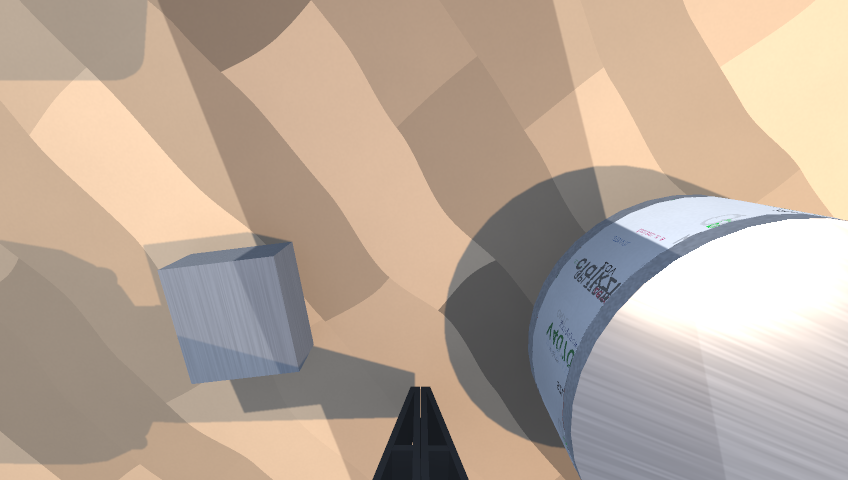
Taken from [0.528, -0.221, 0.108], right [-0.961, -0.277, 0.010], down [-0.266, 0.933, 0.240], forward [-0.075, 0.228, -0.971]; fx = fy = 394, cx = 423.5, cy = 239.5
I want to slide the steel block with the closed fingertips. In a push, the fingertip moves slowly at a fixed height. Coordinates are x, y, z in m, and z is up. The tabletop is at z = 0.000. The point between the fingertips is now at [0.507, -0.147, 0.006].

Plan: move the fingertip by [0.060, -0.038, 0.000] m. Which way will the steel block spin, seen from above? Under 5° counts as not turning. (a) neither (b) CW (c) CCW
c
